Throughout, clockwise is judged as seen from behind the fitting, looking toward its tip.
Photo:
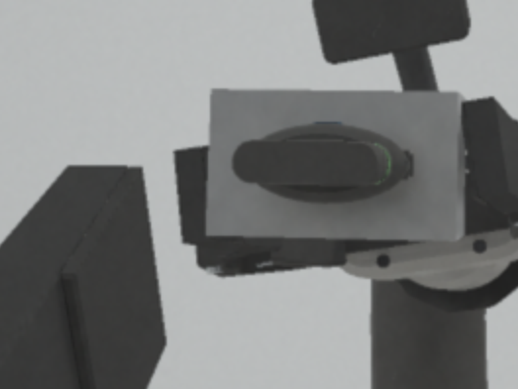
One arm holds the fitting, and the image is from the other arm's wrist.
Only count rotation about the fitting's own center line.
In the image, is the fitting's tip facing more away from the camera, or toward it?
toward
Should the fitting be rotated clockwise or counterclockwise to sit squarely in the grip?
clockwise
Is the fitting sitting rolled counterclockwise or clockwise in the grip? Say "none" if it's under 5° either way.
counterclockwise
